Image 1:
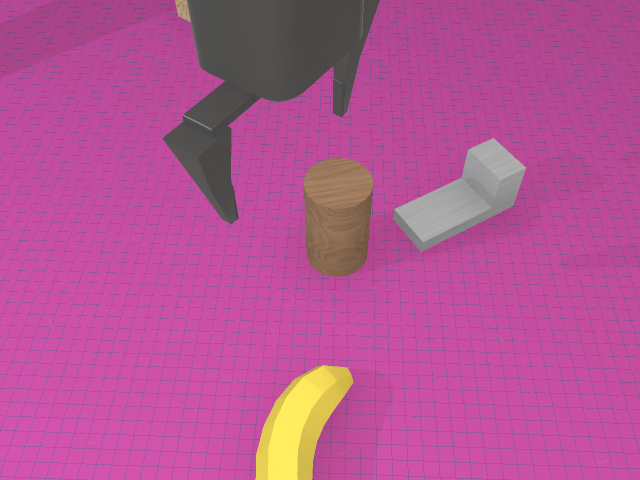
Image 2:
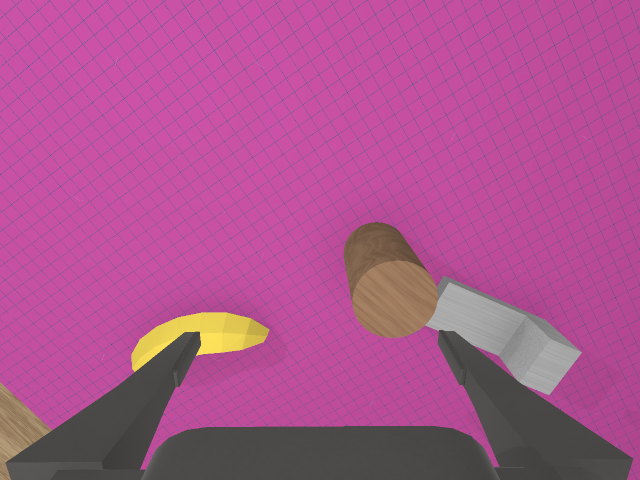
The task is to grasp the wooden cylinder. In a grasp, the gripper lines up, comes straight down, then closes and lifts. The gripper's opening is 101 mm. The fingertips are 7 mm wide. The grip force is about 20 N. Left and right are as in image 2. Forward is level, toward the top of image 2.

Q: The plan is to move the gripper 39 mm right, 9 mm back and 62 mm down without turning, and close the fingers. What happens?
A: It's held firmly, and lifts cleanly.
